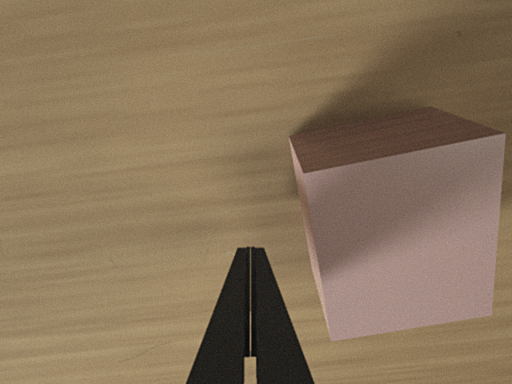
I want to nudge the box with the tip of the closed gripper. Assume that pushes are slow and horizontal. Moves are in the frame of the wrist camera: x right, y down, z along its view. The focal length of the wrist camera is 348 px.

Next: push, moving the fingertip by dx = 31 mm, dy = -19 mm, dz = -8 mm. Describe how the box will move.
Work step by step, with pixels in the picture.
The push goes from (250, 258) to (334, 209).
In the picture, it goes mostly right.
The center of mass is at (383, 219). Projected to the push's height, it's at (387, 225).
The push's line passes above the center of mass.
Pushing right, above the center of mass, turns it clockwise.
Answer: It slides, and turns clockwise by about 15° (seen from above).

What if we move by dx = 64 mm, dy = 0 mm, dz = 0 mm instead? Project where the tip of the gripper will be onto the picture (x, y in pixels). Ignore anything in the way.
(415, 258)
